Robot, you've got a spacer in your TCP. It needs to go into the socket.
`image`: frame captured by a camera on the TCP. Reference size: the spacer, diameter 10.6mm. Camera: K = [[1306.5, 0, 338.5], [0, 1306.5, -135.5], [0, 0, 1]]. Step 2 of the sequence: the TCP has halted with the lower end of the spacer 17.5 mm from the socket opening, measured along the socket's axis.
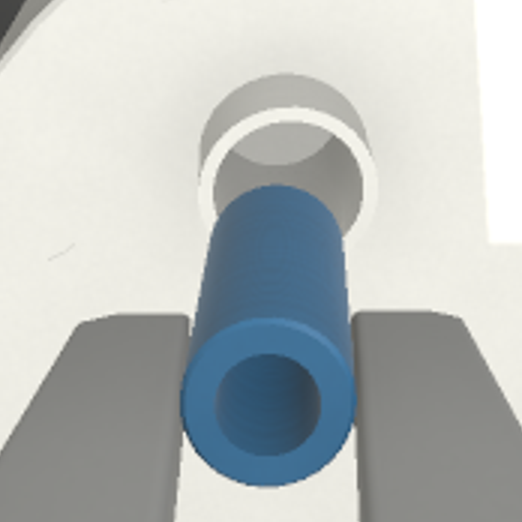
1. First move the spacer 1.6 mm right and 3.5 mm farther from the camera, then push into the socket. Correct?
No. Swing the spacer's tail end 3° right and 7° farther from the camera, pivoting on its tip. Then make that move, and guide it straight in.
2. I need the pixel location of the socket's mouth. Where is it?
[288, 192]
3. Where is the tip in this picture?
[276, 250]
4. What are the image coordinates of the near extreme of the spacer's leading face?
[269, 185]
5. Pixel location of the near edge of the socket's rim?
[281, 121]
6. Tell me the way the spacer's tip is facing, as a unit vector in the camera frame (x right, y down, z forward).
[-0.03, -0.08, 1.00]
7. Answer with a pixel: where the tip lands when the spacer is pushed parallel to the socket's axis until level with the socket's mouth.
[267, 158]
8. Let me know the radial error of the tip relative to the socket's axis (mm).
3.9 mm
